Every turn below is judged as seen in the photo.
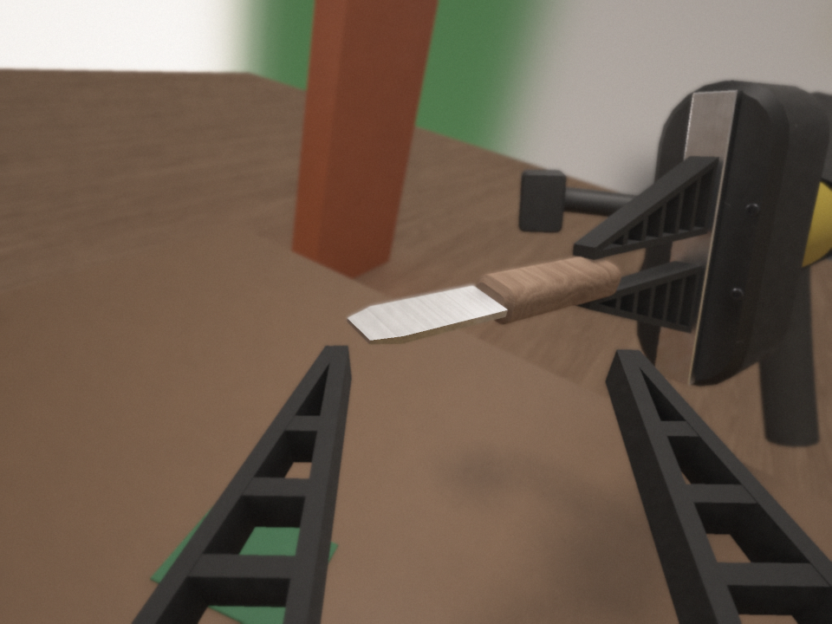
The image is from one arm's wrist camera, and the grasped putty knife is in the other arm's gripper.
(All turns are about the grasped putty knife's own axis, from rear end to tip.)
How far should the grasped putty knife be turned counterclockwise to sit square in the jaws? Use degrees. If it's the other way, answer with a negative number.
16
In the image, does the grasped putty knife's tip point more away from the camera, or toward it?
toward
